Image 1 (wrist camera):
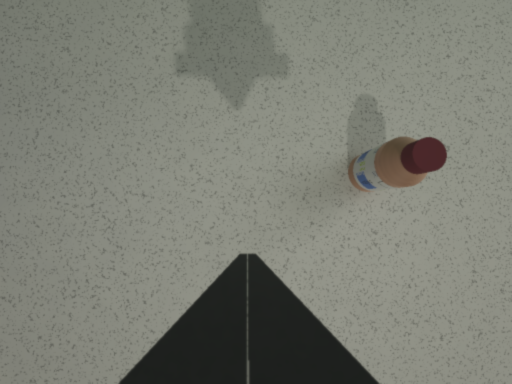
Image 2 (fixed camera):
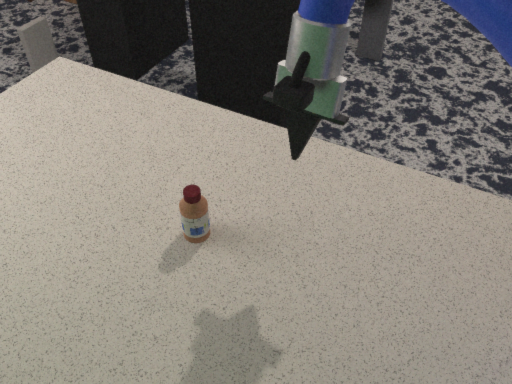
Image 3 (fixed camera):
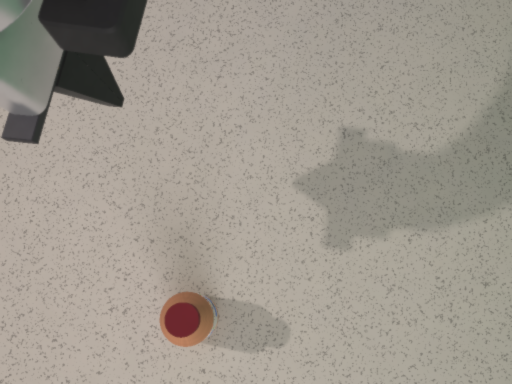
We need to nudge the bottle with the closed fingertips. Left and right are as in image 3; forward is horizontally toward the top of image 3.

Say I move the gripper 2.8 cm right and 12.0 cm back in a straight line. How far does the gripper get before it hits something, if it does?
All the way
